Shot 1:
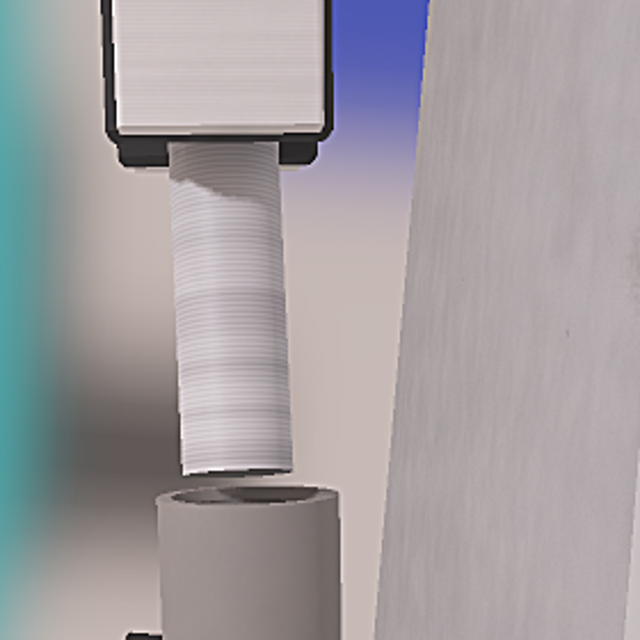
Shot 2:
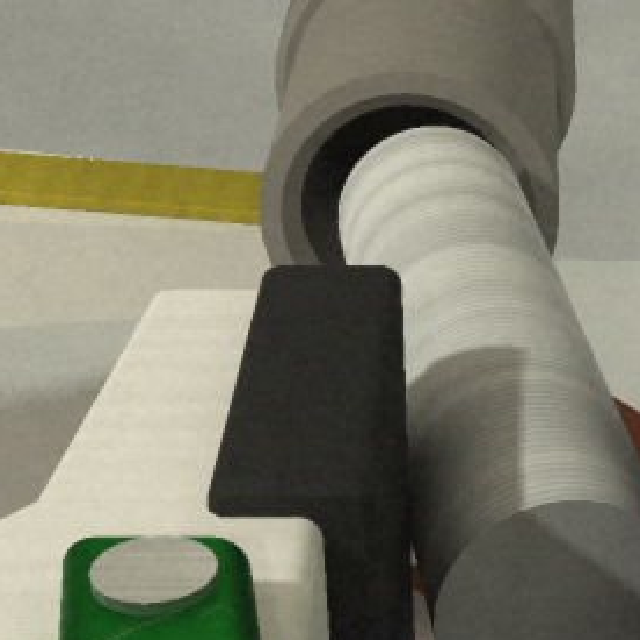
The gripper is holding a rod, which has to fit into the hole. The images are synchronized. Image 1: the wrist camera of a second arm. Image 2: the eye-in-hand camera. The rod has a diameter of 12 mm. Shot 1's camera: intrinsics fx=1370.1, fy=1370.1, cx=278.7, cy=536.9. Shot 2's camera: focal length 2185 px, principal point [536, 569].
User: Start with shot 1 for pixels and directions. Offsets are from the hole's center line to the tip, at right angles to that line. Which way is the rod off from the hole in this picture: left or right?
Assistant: left

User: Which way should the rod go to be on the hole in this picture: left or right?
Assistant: right

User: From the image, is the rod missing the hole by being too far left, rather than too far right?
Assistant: Yes

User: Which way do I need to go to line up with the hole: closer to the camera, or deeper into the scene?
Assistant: Closer to the camera.

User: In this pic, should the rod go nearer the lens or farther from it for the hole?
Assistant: Nearer

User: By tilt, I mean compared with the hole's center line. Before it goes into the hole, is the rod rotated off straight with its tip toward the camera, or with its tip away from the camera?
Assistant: It's rotated with its tip toward the camera.

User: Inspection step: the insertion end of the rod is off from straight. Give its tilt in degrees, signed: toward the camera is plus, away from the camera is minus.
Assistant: 10°

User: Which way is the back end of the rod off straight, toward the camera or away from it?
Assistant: Away from the camera, by 10°.
